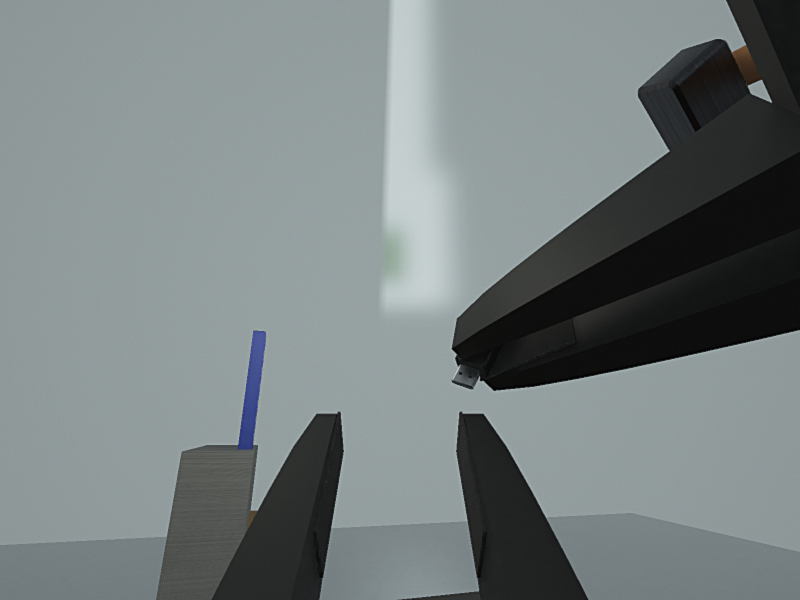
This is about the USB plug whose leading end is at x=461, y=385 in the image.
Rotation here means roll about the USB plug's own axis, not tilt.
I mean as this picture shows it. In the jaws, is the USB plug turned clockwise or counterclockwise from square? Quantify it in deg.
Clockwise, 29.5 deg
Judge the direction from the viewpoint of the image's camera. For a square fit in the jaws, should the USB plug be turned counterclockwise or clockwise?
Counterclockwise
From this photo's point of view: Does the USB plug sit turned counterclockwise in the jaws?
No
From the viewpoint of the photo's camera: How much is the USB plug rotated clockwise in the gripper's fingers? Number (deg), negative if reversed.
29.5
